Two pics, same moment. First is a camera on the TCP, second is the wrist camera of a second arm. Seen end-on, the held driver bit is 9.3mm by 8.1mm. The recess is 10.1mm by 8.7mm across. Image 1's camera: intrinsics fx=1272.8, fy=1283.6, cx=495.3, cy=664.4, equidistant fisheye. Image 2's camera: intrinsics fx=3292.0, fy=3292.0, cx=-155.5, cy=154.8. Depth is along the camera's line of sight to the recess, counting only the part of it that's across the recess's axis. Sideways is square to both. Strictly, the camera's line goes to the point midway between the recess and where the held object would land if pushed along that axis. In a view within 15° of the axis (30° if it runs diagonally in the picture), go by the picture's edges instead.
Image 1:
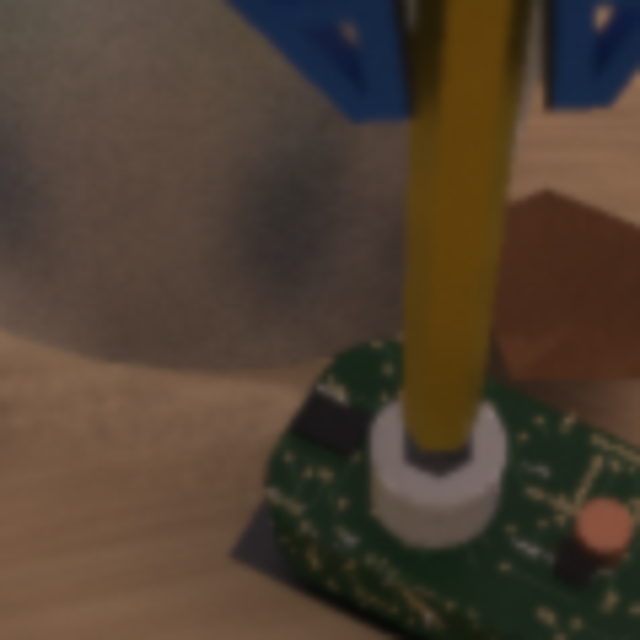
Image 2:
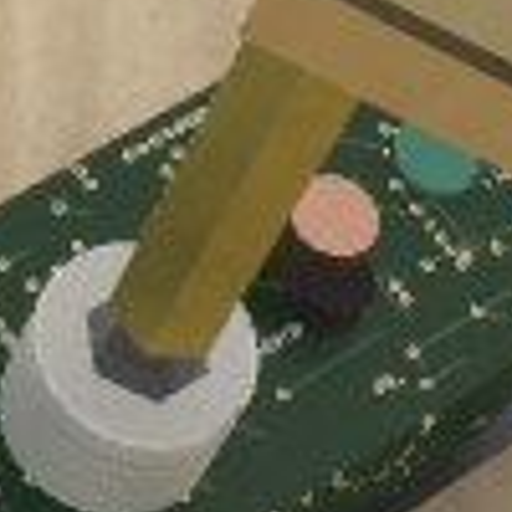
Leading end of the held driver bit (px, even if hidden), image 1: [439, 422]
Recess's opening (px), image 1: [438, 443]
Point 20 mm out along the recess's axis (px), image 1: [444, 356]
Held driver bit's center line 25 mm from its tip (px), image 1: [449, 302]
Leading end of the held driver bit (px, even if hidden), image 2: [167, 308]
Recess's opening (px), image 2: [147, 342]
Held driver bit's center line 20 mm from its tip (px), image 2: [243, 170]
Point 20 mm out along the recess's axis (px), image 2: [221, 209]
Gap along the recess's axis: 5 mm
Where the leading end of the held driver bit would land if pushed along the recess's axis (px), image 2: [147, 342]
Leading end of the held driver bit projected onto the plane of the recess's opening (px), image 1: [438, 444]

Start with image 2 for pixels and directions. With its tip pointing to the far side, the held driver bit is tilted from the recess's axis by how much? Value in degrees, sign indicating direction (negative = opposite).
0.0
